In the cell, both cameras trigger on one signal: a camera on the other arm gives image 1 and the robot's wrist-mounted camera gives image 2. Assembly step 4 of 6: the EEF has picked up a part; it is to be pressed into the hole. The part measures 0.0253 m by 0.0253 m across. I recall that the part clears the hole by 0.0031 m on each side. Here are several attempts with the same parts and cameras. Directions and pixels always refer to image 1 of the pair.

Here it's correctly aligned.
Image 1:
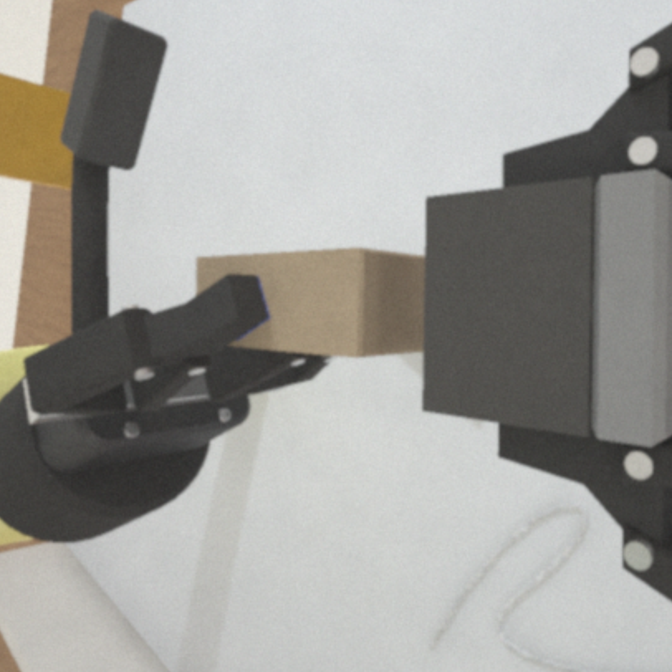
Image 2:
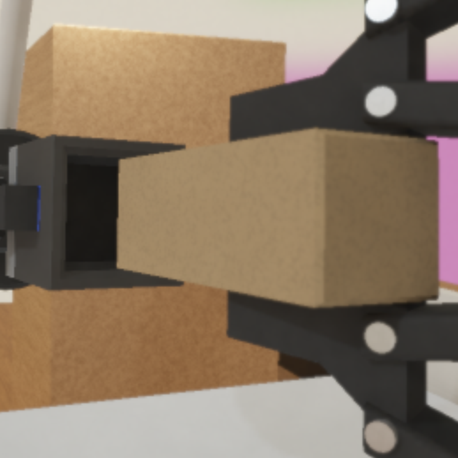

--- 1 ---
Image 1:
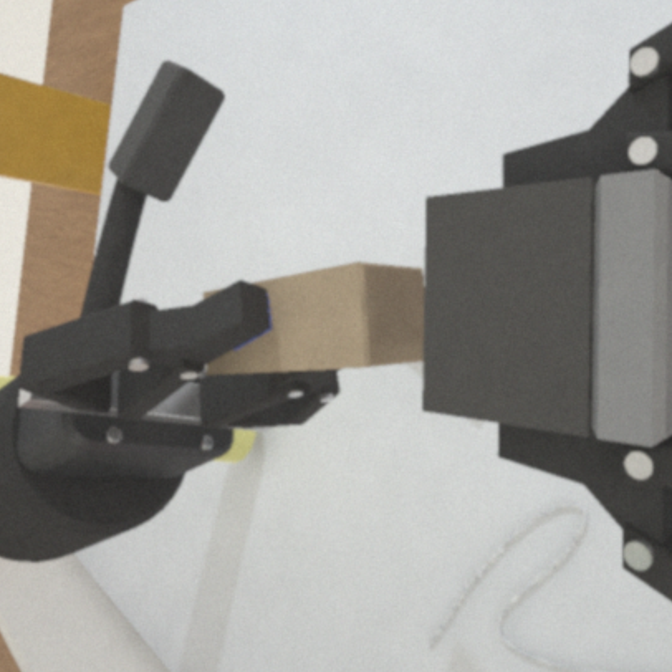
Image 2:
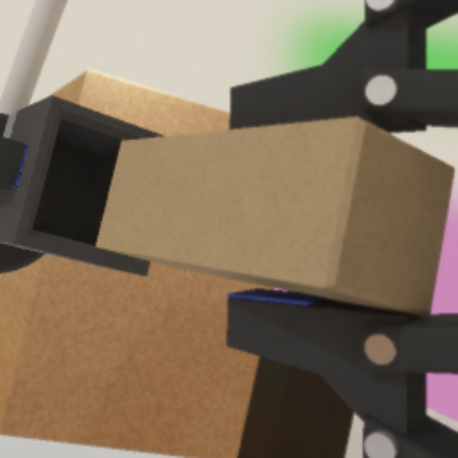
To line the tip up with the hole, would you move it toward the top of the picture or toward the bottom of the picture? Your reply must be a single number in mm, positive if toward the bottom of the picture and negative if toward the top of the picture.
-2.6
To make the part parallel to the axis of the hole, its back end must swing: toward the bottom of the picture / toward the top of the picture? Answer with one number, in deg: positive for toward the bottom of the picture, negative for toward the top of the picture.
-6
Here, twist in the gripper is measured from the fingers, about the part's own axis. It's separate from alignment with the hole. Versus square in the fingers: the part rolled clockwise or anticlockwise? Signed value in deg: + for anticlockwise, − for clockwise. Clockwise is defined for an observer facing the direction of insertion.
-13
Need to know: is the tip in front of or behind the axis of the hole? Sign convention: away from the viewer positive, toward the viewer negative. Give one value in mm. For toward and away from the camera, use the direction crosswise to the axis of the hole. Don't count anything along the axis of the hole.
4.6

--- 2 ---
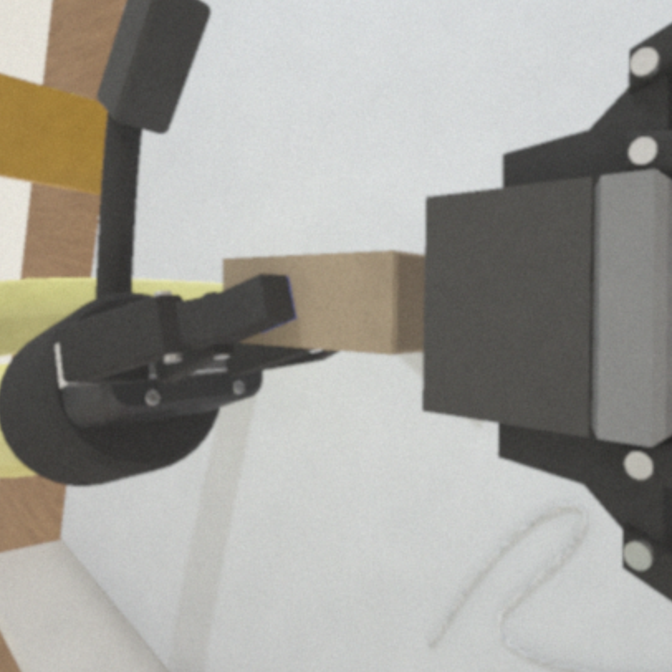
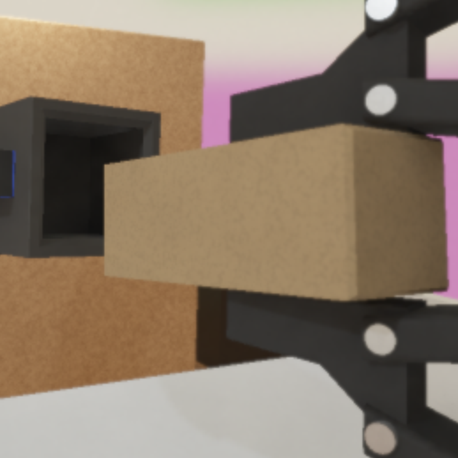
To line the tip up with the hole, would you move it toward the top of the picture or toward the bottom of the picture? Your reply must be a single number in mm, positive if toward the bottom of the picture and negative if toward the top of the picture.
0.2
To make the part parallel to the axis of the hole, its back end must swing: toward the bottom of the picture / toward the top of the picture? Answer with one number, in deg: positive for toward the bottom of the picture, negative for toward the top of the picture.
0
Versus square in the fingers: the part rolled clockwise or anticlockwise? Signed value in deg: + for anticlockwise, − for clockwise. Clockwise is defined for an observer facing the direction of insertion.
0
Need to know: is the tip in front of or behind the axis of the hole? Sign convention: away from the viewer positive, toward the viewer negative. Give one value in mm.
10.5

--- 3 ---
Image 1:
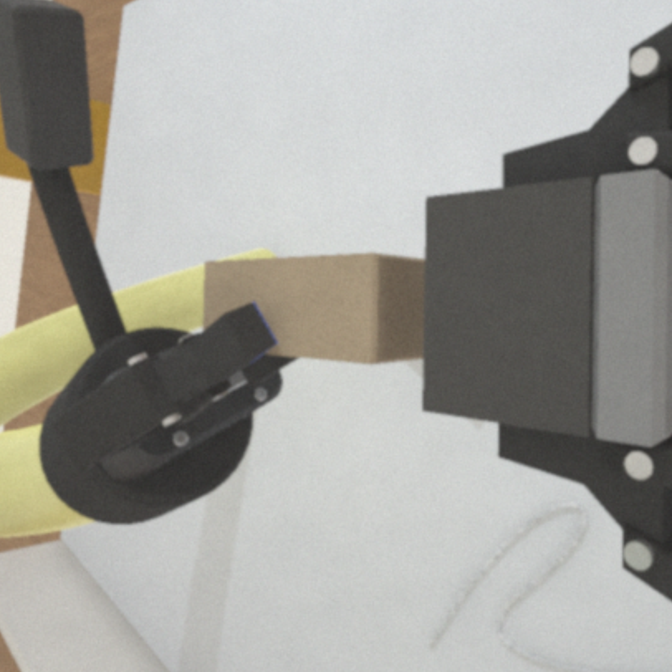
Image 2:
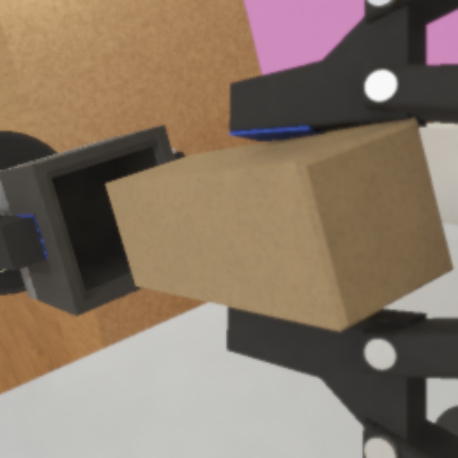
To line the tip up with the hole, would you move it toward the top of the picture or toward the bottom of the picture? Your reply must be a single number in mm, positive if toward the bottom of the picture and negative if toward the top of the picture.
-1.3
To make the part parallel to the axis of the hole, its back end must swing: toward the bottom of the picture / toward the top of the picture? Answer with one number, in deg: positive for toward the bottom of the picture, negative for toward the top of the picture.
0
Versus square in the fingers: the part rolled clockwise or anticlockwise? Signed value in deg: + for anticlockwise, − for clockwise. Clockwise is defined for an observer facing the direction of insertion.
19
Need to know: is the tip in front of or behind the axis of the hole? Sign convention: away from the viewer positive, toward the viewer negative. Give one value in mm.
0.7

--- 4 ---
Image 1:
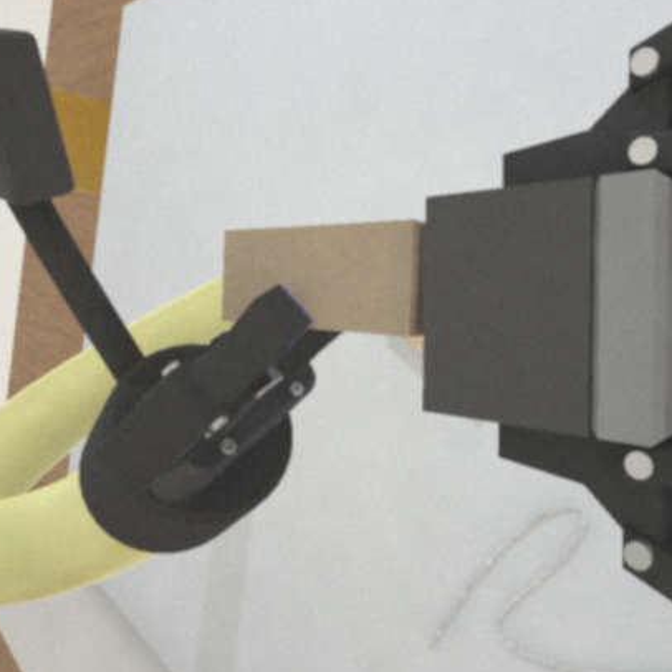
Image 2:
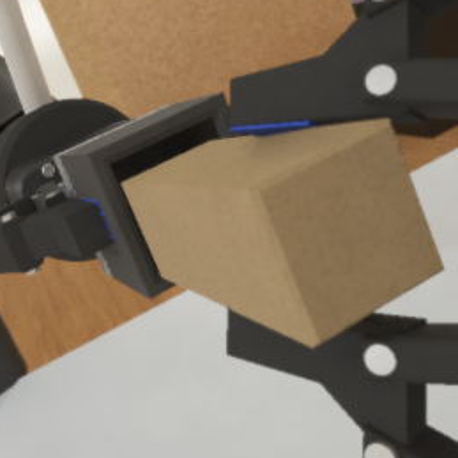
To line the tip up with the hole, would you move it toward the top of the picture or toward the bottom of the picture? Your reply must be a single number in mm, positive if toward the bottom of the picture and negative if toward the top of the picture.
5.4
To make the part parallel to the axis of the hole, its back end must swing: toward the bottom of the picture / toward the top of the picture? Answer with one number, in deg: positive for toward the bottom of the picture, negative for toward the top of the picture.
1
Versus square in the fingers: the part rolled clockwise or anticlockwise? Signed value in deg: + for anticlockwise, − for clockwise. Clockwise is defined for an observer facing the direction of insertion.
26
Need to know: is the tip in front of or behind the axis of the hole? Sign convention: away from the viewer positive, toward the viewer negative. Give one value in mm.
0.9

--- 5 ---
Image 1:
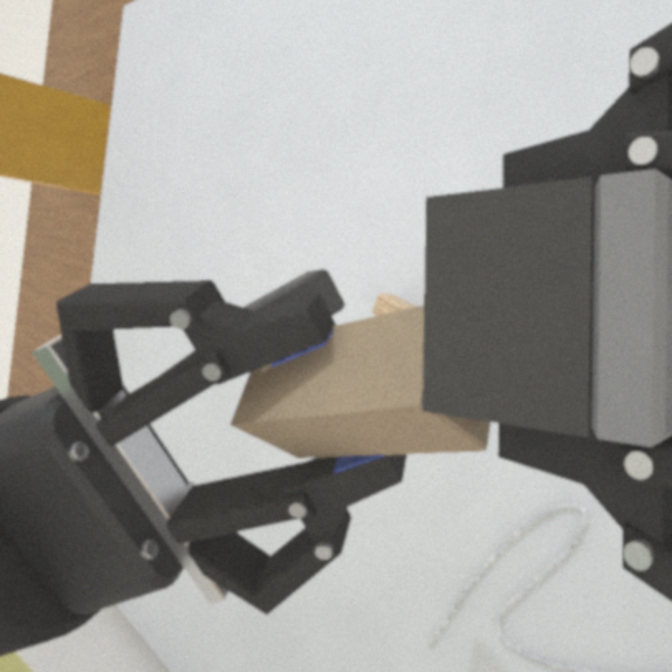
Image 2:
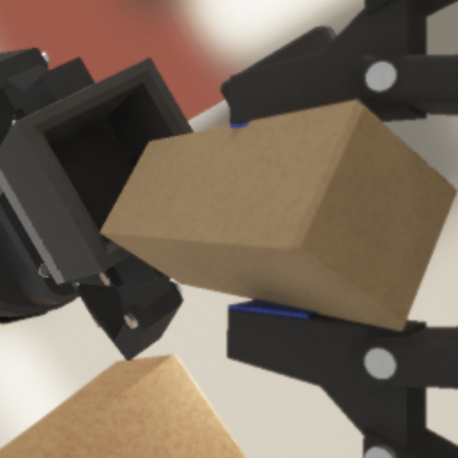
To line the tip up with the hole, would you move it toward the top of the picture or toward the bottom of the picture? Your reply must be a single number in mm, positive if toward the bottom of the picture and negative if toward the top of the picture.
-16.0
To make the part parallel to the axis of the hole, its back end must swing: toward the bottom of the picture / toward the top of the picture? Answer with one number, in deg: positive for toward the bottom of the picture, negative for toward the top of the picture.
-11
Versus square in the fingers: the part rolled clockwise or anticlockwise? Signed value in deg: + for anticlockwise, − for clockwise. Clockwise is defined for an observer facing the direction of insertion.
-30
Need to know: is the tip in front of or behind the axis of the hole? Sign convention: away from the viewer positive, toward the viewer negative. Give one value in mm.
2.1
